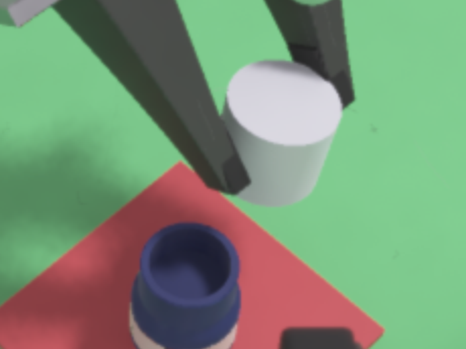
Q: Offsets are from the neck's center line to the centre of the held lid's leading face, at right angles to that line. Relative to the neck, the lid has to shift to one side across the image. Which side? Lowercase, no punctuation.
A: left

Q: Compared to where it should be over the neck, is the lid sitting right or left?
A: right

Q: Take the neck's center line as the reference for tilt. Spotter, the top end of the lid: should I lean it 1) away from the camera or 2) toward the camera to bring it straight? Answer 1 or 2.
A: 2

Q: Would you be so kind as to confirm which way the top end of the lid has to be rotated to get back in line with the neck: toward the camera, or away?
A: Toward

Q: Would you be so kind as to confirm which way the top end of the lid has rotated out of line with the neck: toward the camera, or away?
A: Away

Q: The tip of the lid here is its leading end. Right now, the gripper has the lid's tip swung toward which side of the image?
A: Left

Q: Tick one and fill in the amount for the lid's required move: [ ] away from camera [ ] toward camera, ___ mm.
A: Toward camera, 36.3 mm

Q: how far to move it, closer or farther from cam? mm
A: closer, 36.3 mm

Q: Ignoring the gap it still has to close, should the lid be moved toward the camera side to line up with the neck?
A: Yes
